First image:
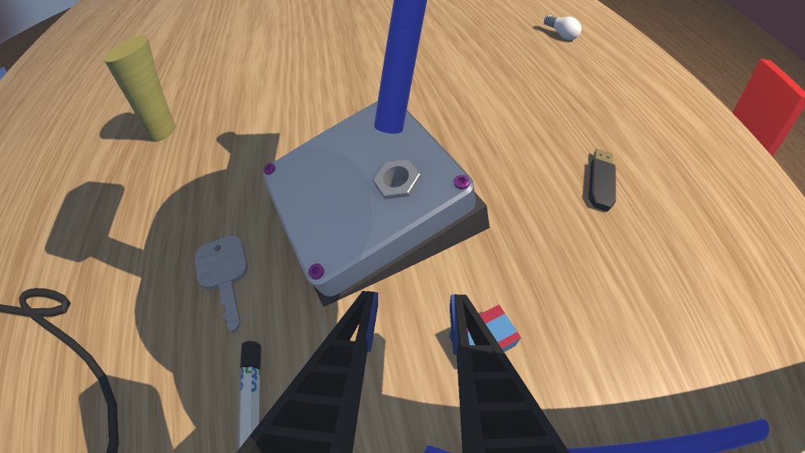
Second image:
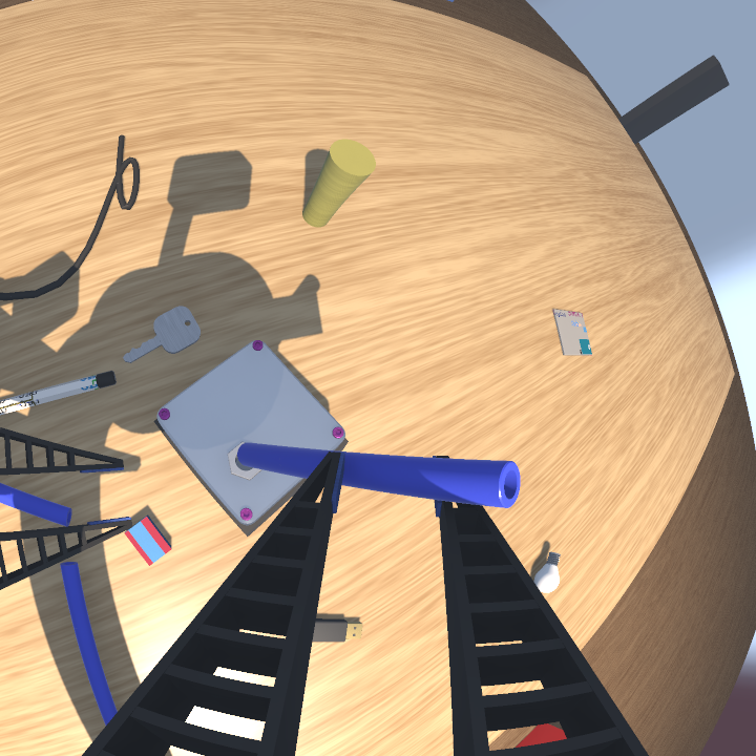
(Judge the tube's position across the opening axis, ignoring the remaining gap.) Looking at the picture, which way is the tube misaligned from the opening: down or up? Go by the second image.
Down
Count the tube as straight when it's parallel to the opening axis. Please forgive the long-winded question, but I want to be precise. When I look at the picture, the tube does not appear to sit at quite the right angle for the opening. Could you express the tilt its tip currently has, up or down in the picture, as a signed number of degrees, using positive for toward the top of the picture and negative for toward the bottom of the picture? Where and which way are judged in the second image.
+13.0°
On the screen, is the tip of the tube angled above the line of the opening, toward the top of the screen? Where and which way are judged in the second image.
Yes
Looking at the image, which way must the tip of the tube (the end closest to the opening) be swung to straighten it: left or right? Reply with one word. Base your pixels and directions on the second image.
right
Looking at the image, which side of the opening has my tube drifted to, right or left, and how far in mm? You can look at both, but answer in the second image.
Right, 1.7 mm
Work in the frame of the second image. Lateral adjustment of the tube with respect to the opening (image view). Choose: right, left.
Left
